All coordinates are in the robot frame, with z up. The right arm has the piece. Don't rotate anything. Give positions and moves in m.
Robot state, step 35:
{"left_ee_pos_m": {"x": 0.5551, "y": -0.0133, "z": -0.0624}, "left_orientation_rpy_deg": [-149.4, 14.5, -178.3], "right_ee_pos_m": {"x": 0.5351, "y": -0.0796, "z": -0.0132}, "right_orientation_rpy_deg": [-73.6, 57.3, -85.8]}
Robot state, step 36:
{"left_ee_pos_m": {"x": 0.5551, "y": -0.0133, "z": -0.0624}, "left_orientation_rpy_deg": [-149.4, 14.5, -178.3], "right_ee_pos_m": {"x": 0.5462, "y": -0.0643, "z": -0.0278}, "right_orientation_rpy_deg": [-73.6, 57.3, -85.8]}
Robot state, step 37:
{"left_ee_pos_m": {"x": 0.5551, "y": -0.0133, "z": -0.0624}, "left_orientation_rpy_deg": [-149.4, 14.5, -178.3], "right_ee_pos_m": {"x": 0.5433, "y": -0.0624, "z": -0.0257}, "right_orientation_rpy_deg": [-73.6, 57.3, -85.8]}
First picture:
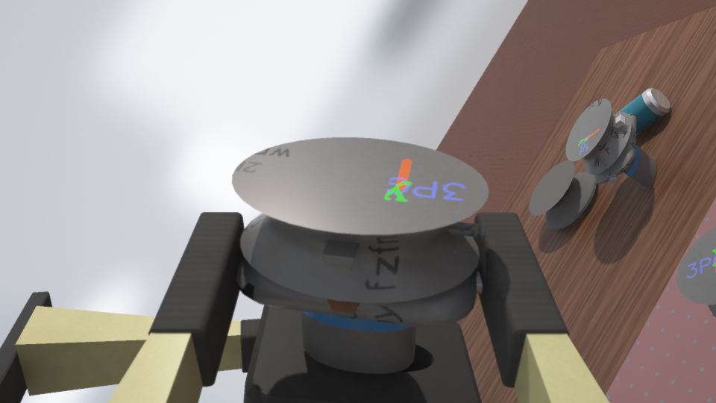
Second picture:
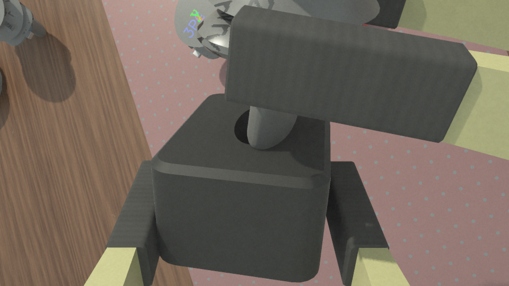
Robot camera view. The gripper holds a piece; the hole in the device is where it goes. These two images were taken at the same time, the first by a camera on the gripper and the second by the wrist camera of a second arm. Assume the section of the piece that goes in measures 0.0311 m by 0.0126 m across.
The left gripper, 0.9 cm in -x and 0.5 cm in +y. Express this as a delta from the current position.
{"x": -0.0090, "y": 0.0050, "z": 0.0000}

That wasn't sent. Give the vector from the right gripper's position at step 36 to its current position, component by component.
{"x": -0.0029, "y": 0.0019, "z": 0.0021}
